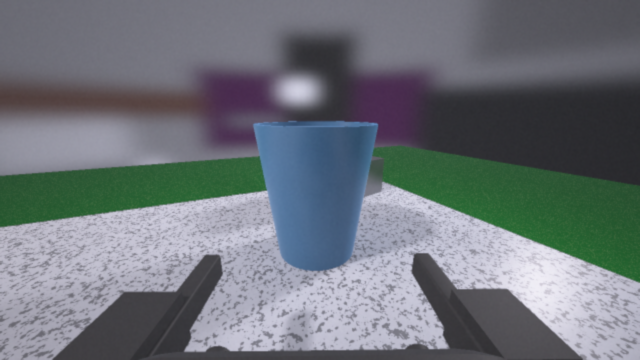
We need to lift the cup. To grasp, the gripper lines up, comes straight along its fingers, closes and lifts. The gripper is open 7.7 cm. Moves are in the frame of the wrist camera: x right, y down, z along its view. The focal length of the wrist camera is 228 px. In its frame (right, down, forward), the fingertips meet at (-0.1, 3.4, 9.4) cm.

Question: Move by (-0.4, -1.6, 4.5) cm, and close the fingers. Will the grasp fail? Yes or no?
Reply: Yes

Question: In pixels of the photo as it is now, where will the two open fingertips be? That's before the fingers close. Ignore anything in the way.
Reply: (247, 208) and (374, 208)
